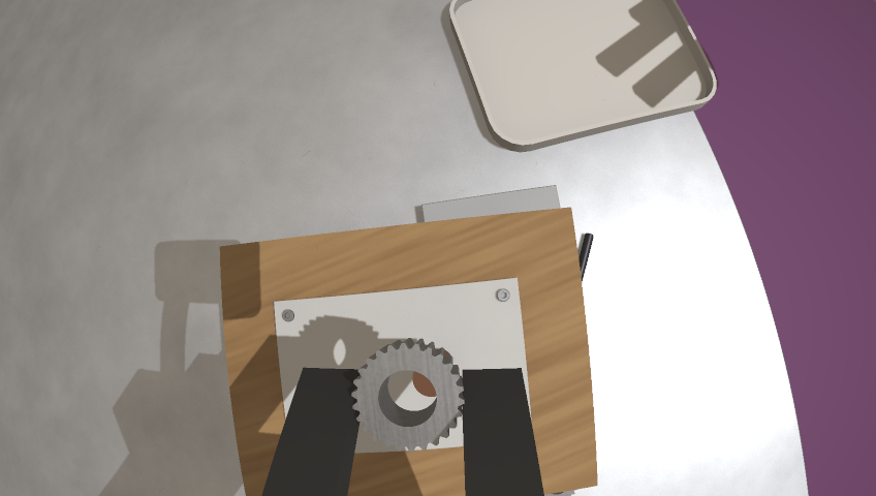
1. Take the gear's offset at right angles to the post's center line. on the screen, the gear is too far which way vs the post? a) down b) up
a
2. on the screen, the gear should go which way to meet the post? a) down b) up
b
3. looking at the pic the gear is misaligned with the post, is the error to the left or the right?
to the left
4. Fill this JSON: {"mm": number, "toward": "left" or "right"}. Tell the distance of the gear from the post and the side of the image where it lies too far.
{"mm": 3.7, "toward": "left"}
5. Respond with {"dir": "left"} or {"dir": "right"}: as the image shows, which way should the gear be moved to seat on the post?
{"dir": "right"}
